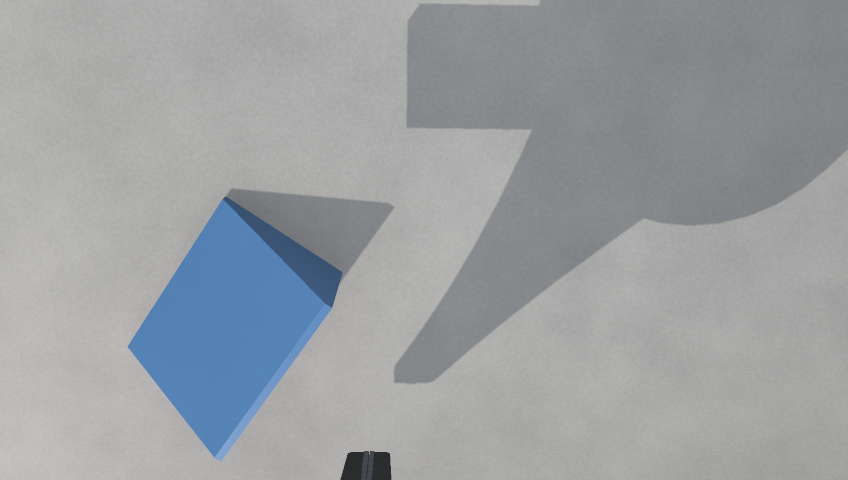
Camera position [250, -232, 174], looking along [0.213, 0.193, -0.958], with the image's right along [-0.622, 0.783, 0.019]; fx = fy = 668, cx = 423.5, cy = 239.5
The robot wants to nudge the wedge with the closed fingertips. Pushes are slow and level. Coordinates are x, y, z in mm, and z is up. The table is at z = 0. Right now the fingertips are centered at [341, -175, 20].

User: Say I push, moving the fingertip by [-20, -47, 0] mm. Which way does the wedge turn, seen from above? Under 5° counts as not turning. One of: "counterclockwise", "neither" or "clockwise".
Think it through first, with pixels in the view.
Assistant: The push goes from [369, 457] to [267, 300].
In the view, it goes mostly up.
The center of mass is at [243, 330]. Projected to the push's height, it's at [233, 347].
The push's line passes right of the center of mass.
Pushing up, right of the center of mass, turns it counterclockwise.
Answer: counterclockwise
